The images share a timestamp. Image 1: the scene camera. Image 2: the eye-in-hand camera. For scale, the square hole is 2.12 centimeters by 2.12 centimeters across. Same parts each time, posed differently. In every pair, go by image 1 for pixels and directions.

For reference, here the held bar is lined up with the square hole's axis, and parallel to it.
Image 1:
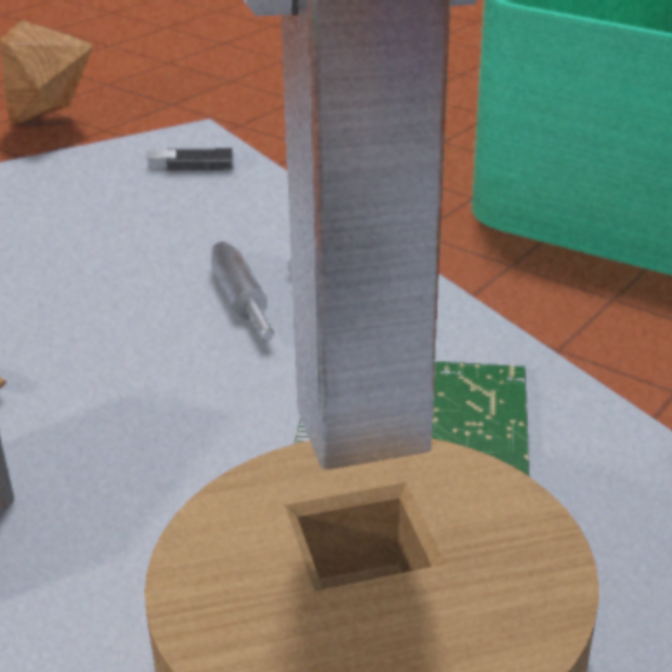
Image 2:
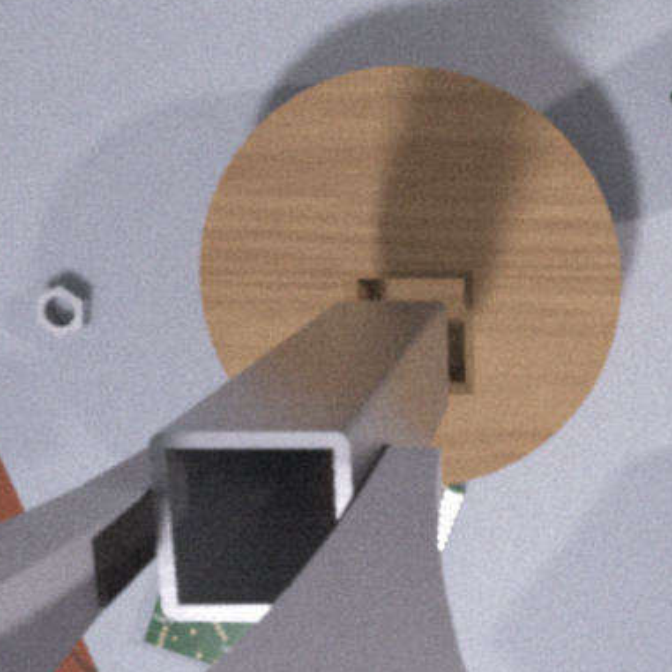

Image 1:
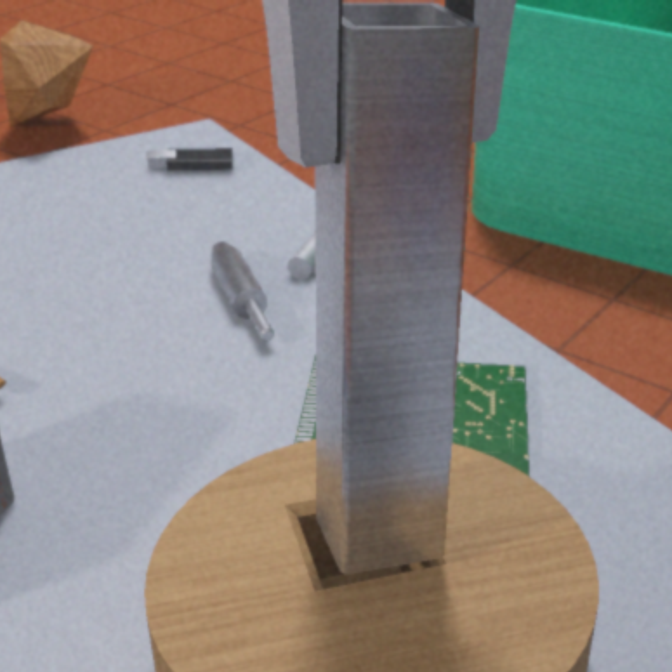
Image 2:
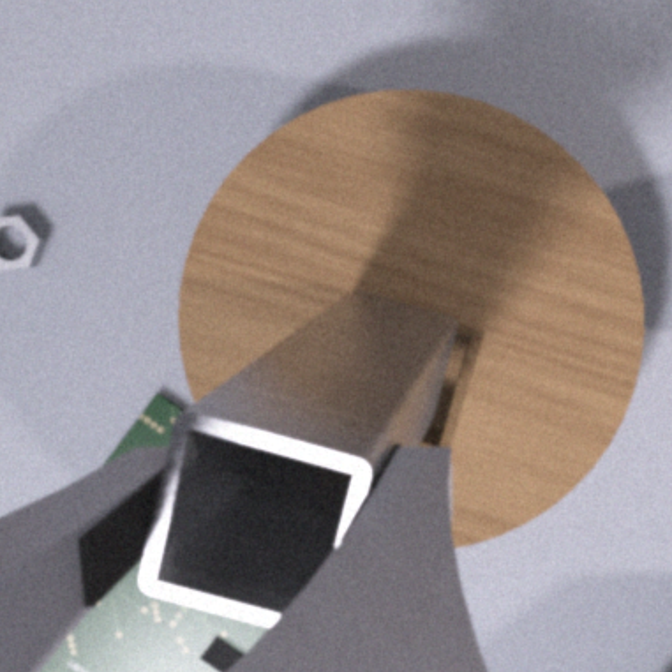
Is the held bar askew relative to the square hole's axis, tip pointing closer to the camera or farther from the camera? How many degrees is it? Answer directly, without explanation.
Closer, 6°
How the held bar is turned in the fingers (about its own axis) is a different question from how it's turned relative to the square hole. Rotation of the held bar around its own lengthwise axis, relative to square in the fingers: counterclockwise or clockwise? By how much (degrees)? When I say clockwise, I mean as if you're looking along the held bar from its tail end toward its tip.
Clockwise, 16°
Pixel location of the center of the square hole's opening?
(363, 533)
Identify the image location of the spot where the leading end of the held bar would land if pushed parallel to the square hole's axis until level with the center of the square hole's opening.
(379, 543)

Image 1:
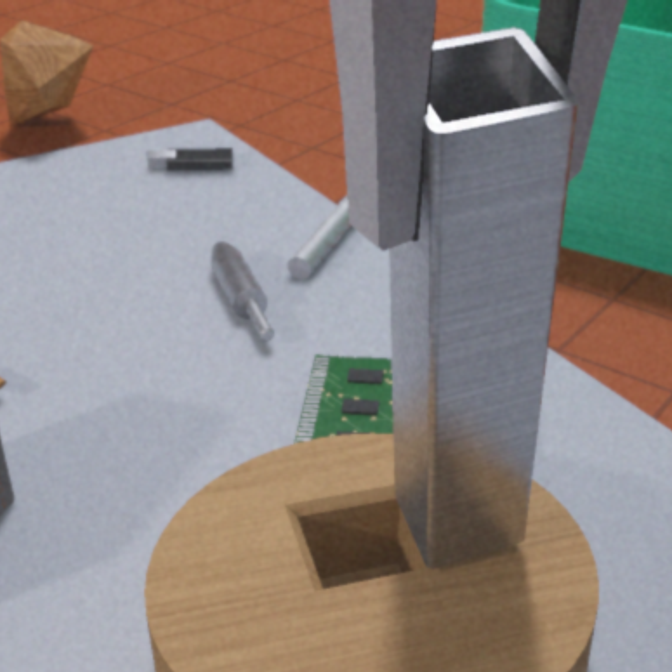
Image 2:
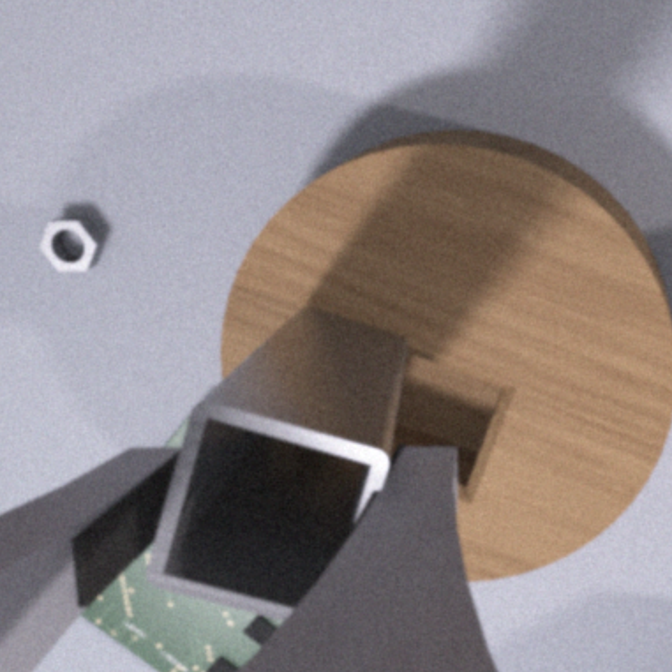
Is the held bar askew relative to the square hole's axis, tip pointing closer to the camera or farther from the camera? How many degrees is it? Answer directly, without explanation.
Farther, 12°
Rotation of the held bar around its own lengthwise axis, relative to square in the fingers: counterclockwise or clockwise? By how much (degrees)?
Clockwise, 18°
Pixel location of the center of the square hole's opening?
(363, 533)
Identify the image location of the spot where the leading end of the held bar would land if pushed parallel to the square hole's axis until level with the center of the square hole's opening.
(458, 531)

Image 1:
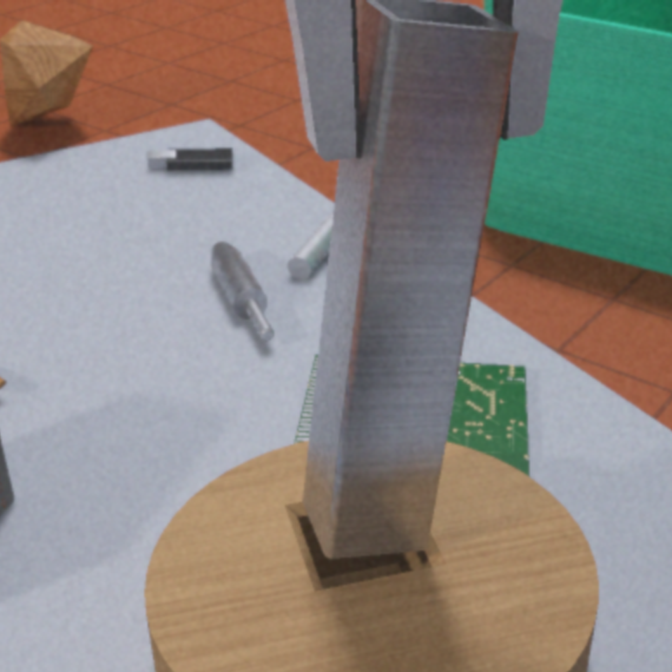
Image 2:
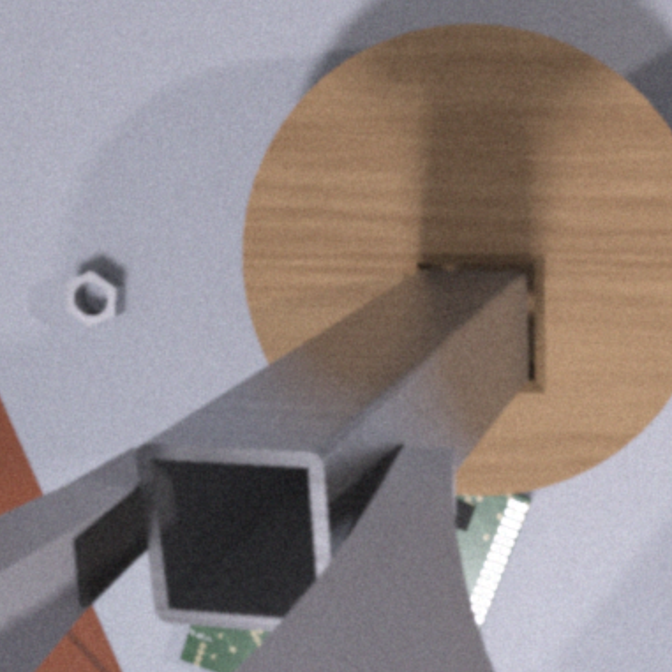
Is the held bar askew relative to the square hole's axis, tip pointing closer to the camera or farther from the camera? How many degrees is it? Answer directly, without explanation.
Closer, 6°
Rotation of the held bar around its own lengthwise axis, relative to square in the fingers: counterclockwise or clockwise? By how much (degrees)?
0°
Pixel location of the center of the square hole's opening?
(363, 533)
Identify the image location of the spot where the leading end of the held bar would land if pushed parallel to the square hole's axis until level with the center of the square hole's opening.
(364, 533)

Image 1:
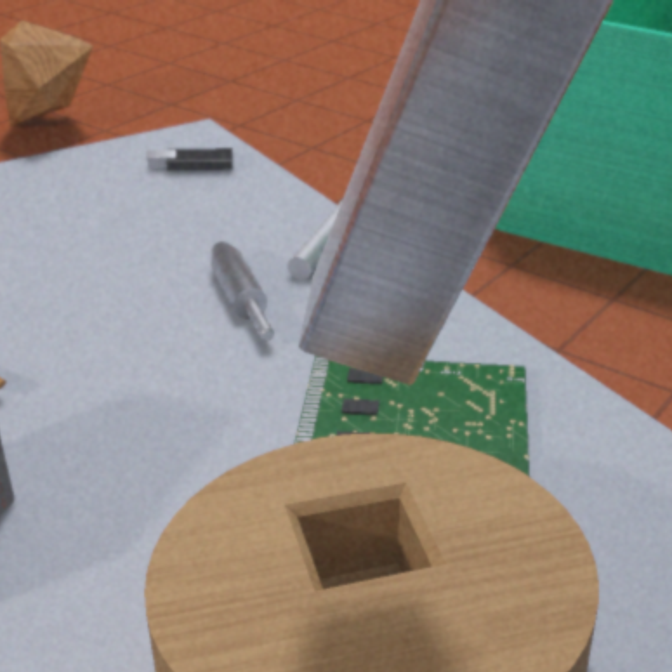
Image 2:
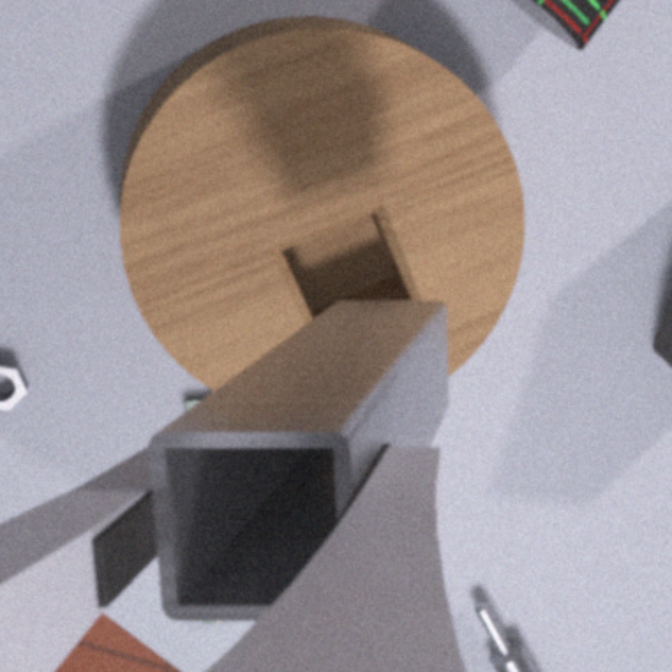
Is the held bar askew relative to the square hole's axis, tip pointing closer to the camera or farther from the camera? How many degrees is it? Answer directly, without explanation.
Farther, 13°
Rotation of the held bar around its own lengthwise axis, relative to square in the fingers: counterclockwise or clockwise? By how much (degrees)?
0°
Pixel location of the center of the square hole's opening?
(363, 533)
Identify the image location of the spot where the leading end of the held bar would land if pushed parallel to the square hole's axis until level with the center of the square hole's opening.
(363, 533)

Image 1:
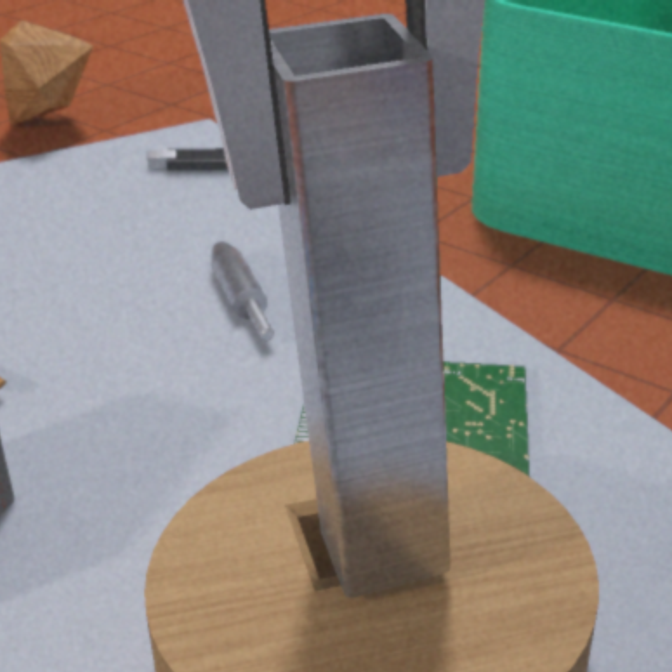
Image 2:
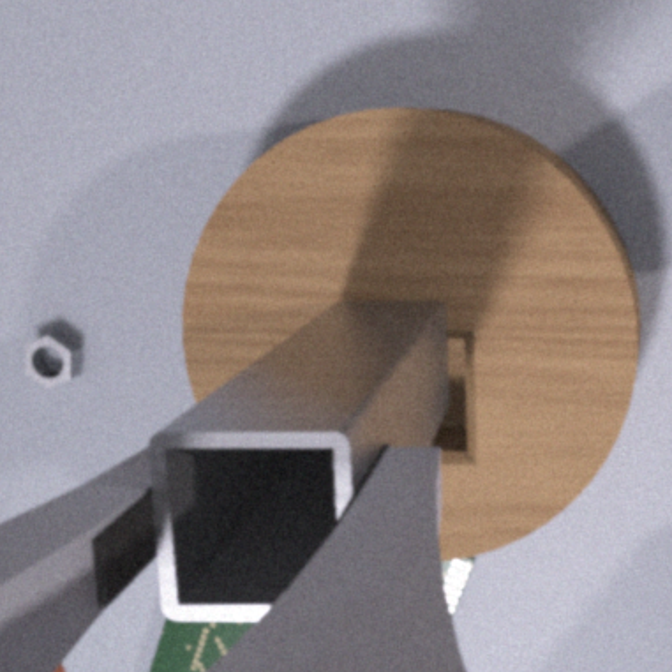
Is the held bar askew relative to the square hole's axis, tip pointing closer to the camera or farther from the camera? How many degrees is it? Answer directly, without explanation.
Farther, 2°
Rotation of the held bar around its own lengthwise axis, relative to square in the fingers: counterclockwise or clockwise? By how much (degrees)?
0°
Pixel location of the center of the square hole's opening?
(363, 533)
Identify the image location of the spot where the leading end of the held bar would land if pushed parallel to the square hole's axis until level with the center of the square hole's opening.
(384, 559)
